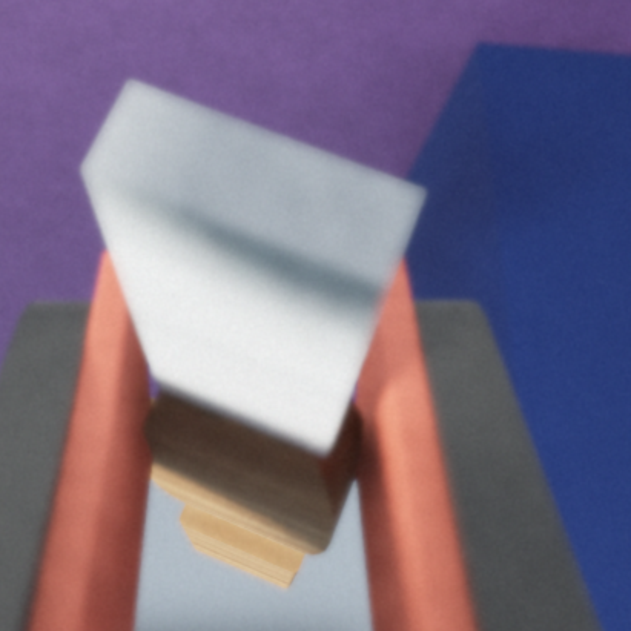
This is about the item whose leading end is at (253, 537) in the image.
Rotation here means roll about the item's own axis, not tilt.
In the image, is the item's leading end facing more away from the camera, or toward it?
away
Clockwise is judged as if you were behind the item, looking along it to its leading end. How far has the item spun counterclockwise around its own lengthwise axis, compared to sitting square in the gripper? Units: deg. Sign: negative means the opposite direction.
-22.7
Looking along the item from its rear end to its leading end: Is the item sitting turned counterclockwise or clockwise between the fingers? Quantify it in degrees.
clockwise, 22.7°
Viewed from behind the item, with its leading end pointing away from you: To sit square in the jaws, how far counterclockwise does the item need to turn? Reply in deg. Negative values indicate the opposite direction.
22.7
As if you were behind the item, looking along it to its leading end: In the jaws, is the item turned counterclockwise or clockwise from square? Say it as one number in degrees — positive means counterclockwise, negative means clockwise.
-22.7
